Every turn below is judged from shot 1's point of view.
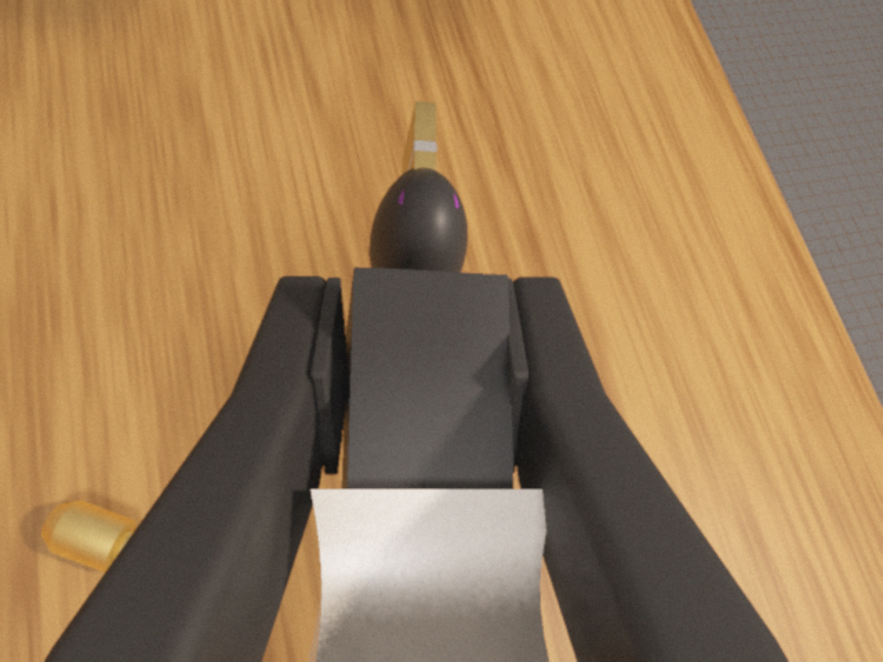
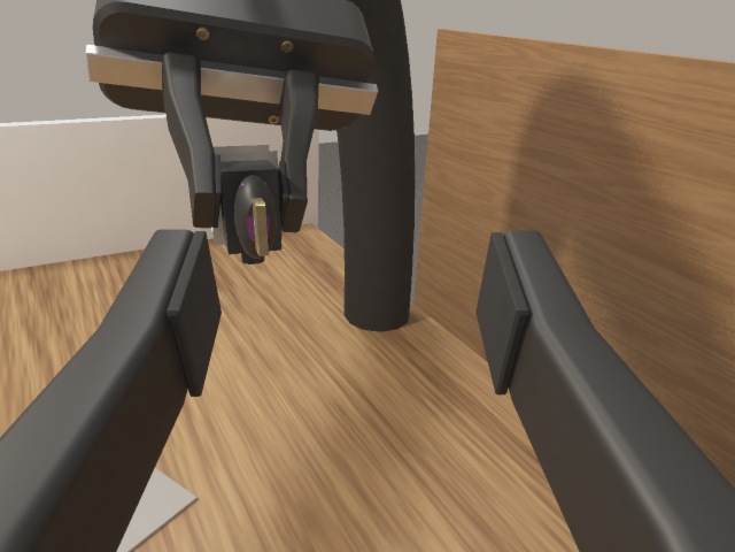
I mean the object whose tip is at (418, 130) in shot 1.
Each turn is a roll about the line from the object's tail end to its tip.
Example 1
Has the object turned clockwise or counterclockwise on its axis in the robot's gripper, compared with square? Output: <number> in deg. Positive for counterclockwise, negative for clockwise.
-8
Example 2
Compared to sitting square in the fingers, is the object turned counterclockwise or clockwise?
Clockwise
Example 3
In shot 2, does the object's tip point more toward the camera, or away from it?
Toward
